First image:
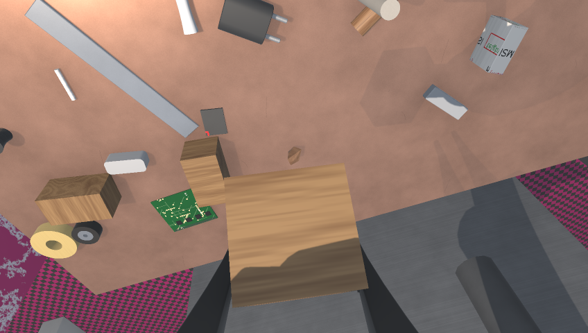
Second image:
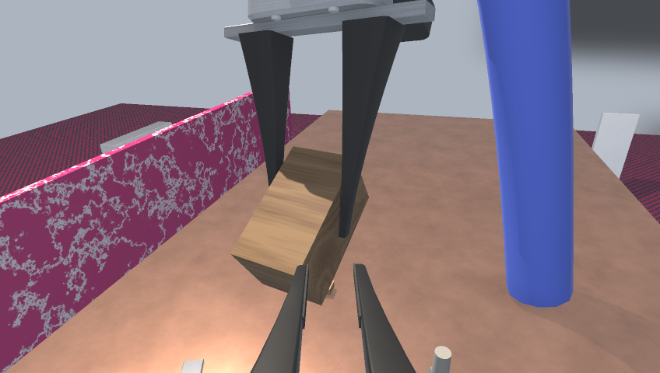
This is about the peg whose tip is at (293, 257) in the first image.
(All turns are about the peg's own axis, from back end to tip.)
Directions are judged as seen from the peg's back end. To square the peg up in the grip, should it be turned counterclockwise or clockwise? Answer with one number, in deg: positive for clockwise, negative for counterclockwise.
7

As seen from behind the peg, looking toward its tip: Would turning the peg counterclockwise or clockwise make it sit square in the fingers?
clockwise
